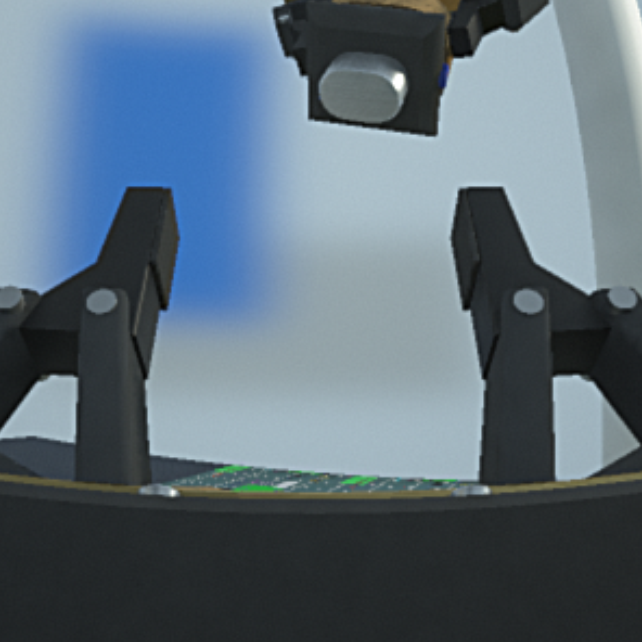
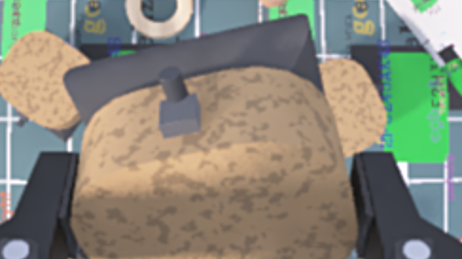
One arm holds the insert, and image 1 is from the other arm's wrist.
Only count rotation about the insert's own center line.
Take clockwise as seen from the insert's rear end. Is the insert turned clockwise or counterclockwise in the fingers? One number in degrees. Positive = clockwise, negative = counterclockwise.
-15
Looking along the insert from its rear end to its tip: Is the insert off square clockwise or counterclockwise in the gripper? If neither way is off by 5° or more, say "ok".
counterclockwise
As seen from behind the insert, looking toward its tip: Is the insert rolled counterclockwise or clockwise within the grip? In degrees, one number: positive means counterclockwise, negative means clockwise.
15
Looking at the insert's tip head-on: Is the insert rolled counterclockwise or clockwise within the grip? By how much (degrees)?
clockwise, 15°
